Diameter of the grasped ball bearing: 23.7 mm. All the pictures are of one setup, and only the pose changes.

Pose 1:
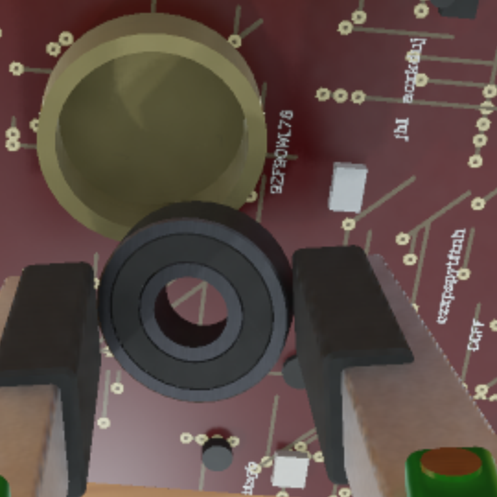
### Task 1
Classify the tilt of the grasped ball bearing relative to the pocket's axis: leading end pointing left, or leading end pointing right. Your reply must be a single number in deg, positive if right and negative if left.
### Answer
12
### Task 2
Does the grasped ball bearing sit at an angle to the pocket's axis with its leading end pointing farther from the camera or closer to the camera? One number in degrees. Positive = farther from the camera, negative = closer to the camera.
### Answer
10
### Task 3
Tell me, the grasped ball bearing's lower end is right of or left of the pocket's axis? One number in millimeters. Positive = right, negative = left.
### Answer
5.4
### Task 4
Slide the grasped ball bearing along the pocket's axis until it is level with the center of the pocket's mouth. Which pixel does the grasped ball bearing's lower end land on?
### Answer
x=200, y=271
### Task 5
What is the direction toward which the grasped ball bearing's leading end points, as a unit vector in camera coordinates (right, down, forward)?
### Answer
[0.23, -0.23, 0.94]
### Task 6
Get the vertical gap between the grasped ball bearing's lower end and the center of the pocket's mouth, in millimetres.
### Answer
5.3

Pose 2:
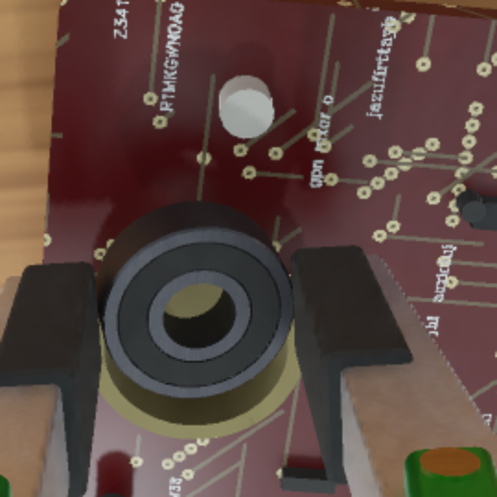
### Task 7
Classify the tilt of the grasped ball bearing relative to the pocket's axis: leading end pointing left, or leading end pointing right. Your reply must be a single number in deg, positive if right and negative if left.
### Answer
-9
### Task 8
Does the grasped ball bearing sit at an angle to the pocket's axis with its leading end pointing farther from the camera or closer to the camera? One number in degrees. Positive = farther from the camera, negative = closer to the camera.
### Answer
0
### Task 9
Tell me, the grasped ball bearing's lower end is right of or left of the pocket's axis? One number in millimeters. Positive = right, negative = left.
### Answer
-0.5
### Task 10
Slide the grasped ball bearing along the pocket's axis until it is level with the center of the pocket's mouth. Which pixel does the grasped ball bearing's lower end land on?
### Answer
x=187, y=278
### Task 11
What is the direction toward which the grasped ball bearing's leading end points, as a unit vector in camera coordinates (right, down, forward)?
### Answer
[-0.14, -0.38, 0.91]
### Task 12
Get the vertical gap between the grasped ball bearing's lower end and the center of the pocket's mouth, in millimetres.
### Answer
2.0

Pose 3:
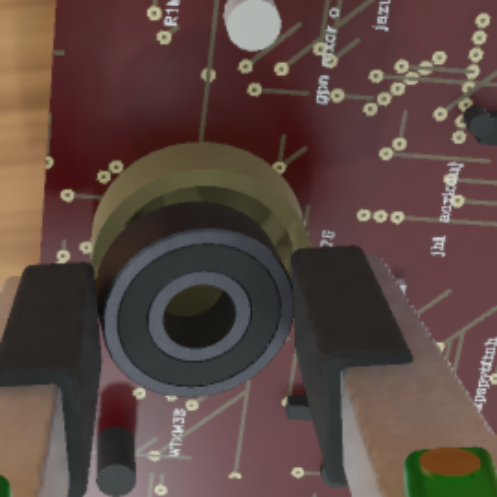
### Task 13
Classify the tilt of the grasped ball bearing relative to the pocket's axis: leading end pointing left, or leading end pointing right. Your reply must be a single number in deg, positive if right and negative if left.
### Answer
-7
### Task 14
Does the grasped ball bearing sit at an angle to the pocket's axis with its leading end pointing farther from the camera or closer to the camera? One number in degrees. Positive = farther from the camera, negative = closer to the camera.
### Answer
-1
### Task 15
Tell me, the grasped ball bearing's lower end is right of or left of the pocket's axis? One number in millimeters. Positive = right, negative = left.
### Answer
-2.0
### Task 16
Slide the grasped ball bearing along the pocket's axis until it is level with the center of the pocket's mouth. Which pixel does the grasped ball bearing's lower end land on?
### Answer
x=186, y=270
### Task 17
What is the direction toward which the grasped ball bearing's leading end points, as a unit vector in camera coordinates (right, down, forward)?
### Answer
[-0.14, -0.40, 0.90]
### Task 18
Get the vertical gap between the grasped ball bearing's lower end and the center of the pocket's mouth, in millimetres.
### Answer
3.8

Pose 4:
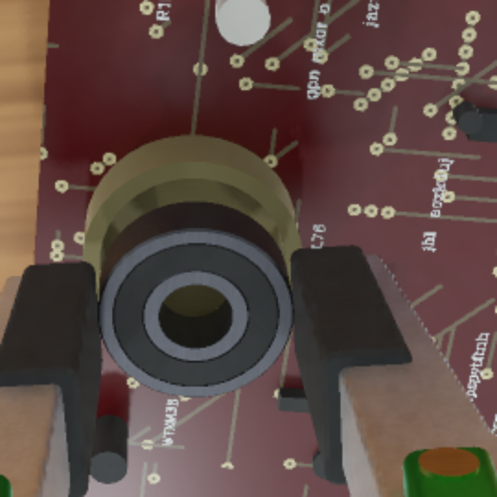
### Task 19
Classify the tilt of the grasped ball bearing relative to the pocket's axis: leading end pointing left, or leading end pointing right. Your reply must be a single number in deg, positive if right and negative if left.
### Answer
0
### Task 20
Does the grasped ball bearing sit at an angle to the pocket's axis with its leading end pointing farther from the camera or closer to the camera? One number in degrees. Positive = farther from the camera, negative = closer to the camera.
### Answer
0
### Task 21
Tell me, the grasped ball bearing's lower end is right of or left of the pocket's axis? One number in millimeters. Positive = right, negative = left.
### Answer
0.0
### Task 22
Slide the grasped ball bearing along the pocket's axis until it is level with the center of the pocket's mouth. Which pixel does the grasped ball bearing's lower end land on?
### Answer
x=192, y=261
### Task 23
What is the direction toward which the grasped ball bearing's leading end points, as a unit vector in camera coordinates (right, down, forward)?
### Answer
[0.01, -0.40, 0.92]
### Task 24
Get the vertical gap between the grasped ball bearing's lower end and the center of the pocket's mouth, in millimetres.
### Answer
6.3

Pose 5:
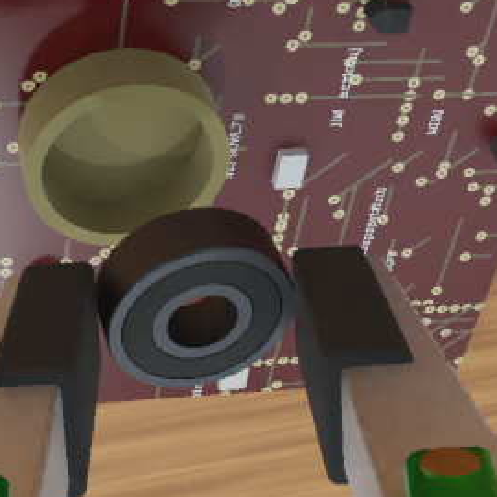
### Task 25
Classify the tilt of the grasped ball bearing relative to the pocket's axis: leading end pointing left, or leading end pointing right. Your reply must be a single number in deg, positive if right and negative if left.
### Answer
-3
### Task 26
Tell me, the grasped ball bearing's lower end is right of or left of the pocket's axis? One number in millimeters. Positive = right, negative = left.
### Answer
3.4
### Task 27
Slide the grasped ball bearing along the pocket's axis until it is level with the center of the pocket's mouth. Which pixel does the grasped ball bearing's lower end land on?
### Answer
x=154, y=170
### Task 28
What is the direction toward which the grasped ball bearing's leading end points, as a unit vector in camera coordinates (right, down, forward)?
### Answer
[-0.22, -0.61, 0.76]
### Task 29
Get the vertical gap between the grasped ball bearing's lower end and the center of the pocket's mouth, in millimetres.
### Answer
21.4

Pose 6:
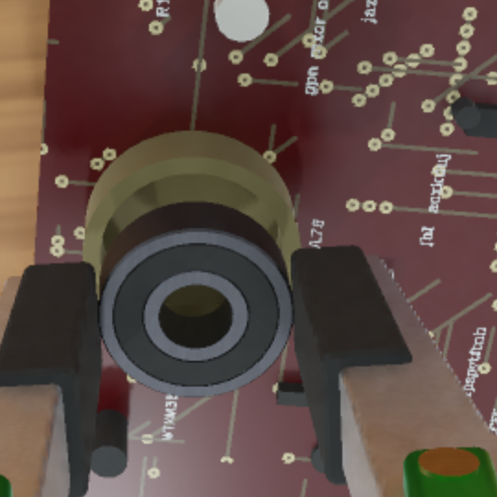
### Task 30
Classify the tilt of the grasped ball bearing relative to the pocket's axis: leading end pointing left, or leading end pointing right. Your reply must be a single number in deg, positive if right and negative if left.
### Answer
0
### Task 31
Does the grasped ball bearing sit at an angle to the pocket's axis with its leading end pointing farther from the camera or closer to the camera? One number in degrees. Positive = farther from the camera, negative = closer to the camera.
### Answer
0
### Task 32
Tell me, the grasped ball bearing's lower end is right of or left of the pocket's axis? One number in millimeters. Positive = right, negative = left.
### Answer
0.0
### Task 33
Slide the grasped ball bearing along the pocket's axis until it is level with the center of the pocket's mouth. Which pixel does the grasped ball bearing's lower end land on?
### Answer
x=191, y=256
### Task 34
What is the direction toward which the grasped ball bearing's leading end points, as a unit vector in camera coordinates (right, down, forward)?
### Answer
[0.00, -0.40, 0.92]
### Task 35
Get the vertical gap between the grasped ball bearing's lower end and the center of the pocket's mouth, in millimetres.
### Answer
7.5

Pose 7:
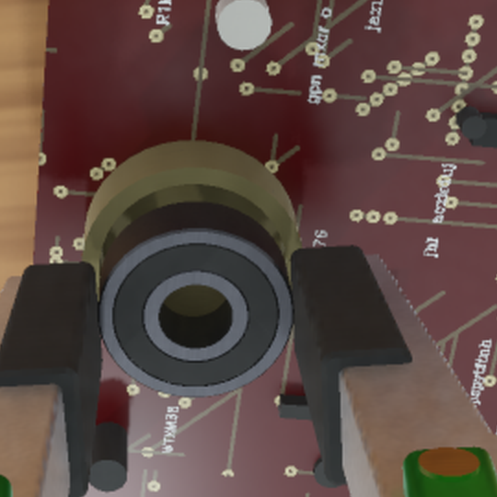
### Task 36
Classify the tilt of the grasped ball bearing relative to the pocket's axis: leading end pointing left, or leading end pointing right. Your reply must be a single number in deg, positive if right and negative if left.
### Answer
0
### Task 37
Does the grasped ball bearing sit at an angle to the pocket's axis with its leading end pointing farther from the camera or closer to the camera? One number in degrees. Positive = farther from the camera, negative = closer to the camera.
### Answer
0
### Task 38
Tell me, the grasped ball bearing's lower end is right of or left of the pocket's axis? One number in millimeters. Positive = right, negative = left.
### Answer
0.0
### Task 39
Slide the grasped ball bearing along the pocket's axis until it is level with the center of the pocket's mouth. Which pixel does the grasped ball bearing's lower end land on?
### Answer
x=192, y=268
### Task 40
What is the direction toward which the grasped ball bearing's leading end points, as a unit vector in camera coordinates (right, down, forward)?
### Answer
[0.01, -0.40, 0.92]
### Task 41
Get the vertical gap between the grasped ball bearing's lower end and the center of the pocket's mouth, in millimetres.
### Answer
4.5

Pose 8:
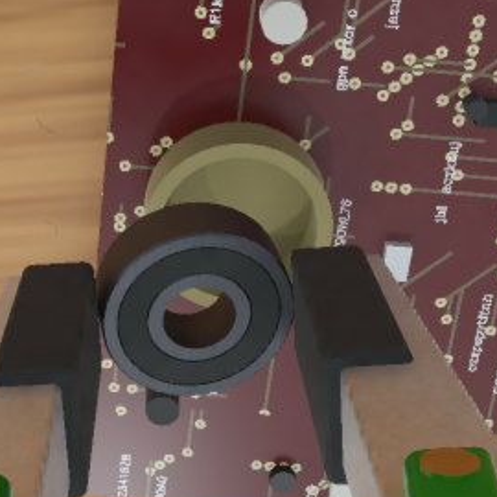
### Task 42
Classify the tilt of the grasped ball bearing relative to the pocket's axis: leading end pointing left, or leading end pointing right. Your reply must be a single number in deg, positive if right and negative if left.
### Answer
-8
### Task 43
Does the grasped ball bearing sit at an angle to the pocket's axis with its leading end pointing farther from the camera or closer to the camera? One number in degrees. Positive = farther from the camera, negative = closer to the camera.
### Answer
-5
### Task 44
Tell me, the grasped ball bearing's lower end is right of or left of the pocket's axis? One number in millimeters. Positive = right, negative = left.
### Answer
-7.6
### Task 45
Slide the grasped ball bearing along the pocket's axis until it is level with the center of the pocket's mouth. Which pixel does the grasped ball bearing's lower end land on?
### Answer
x=182, y=174
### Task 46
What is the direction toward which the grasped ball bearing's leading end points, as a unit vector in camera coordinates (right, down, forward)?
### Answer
[-0.14, -0.45, 0.88]
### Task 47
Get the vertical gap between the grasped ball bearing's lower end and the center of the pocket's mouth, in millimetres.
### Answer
32.6
